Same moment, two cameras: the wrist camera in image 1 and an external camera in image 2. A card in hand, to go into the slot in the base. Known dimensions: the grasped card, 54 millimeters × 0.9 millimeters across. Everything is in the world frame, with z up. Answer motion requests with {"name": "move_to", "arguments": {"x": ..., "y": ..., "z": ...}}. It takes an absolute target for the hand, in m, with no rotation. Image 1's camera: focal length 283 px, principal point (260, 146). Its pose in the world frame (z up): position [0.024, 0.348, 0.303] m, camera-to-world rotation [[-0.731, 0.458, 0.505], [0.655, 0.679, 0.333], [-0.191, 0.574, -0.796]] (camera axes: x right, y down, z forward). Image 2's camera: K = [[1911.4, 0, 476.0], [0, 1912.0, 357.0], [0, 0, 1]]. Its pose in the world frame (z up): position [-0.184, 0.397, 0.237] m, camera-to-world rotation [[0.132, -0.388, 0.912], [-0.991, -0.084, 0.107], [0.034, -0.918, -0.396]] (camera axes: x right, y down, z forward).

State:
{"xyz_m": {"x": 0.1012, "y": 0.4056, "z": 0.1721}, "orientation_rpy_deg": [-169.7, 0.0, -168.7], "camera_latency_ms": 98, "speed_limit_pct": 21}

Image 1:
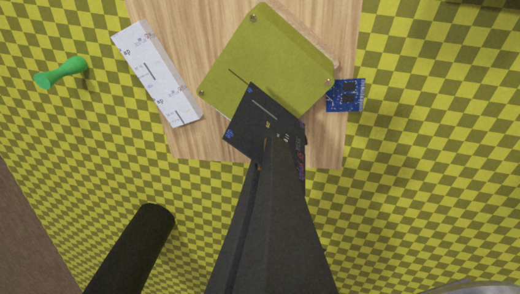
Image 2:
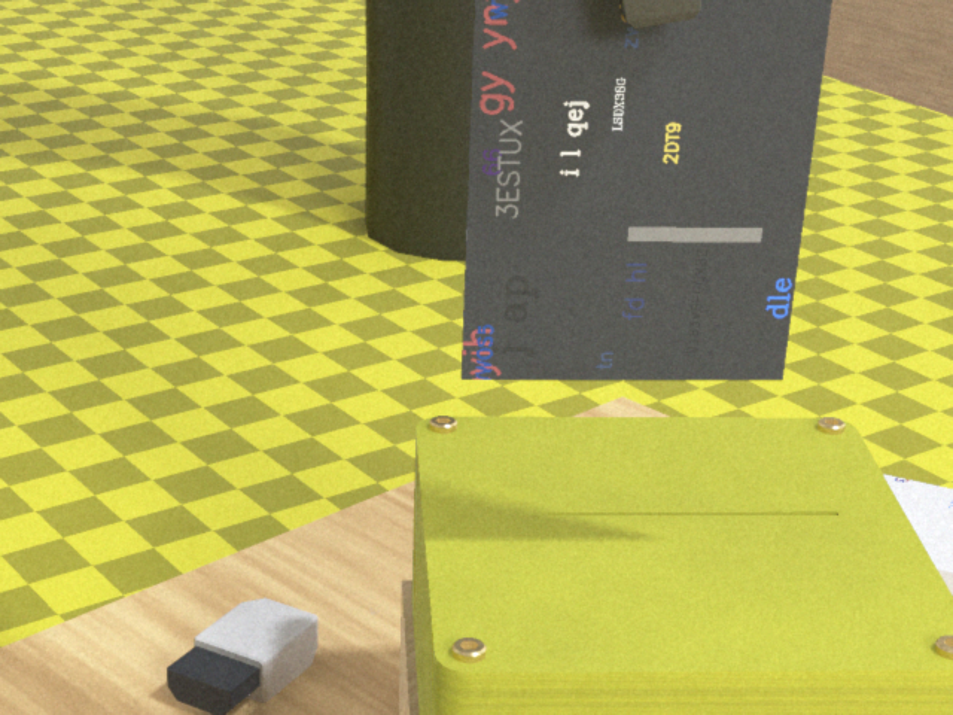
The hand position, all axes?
{"x": 0.1012, "y": 0.4056, "z": 0.1721}

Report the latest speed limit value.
21%

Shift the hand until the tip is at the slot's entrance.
{"name": "move_to", "arguments": {"x": 0.1260, "y": 0.3916, "z": 0.1353}}
